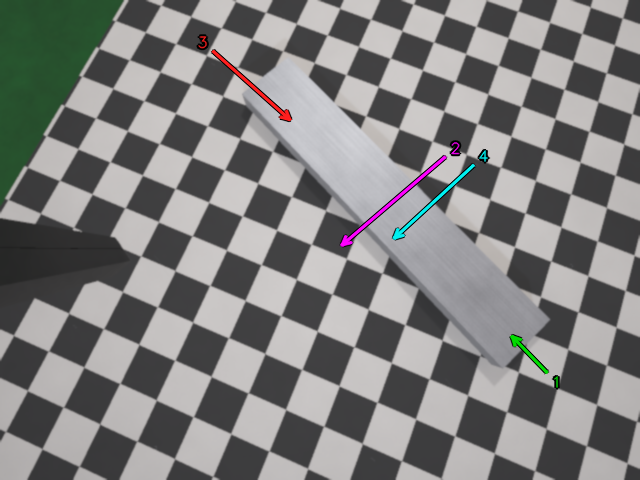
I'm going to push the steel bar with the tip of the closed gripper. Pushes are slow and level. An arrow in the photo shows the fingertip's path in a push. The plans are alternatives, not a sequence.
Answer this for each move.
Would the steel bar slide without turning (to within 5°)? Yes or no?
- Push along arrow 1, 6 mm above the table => Yes
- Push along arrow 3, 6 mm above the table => Yes
